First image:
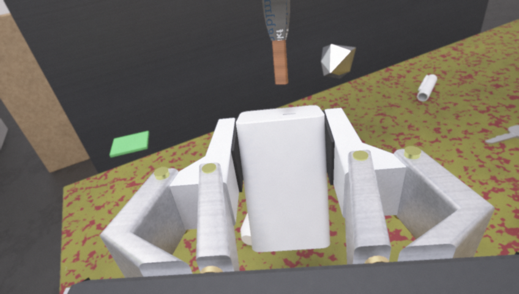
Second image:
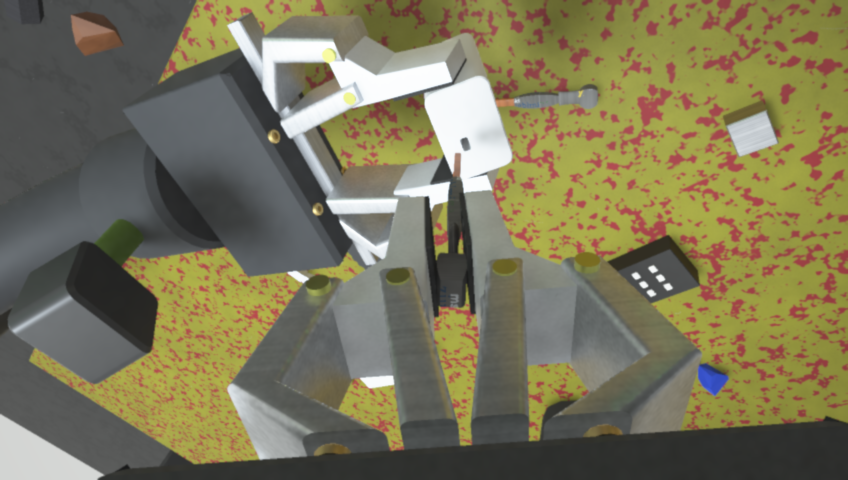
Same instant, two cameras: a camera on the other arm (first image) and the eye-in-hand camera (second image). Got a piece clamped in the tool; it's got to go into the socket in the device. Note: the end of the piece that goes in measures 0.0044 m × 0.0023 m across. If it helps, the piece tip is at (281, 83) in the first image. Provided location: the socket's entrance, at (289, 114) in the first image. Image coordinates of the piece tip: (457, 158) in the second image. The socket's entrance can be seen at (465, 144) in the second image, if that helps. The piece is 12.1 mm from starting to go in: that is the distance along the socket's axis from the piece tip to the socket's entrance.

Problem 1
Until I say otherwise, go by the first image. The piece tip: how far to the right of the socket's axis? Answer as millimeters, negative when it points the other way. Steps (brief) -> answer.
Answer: Tip at (281, 83), socket at (289, 114)
Gap along the axis ≈ 12.1 mm
Pushed straight in, it lands at (284, 116)
Its miss has a component of 5.0 px to the left
Scale that way ≈ 2.64 px/mm
Offset = 5.0 / 2.64 = 1.9 mm
Answer: -1.9

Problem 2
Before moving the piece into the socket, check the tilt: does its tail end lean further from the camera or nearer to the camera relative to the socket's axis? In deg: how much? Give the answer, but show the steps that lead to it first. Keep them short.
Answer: If it were straight, the piece would be seen about 84° from end-on
It's seen about 78° from end-on
Its tail end leans 84 - 78 = 6° nearer to the camera, so its tip points further from the camera
Answer: Nearer, 6°

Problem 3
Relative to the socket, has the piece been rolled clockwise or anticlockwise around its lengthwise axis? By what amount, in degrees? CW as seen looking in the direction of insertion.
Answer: Clockwise, 21°

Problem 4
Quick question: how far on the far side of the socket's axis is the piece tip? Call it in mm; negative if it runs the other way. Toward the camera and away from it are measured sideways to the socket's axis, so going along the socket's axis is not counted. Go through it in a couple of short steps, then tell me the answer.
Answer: The first image: tip at (281, 83), socket at (289, 114)
The second image: tip at (457, 158), socket at (465, 144)
Let g be the gap along the axis, d the offset away from the first image's camera, and s the offset to the right in the first image
s ≈ -1.9 mm
In the first image it looks 11.3 mm out along the axis: 0.98 g + 0.2 d = 11.3
In the second image it looks -3.2 mm across the axis (right is positive): 0.99 d + 0.14 s = -3.2
Solving: g = 12.1 mm, d = -3.0 mm
Answer: -3.0

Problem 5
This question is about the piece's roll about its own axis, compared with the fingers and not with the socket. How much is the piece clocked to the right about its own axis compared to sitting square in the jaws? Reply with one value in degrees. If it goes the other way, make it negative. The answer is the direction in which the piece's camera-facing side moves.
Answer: -5
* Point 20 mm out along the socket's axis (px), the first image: (285, 60)
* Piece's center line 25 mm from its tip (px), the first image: (276, 9)
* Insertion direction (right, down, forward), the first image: [0.10, 0.95, 0.29]
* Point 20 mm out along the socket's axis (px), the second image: (470, 171)
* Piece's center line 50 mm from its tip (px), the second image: (452, 258)
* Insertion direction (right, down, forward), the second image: [-0.01, -0.57, 0.82]
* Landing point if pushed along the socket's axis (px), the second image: (455, 142)

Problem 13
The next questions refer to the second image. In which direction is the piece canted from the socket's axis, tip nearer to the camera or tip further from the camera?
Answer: Nearer
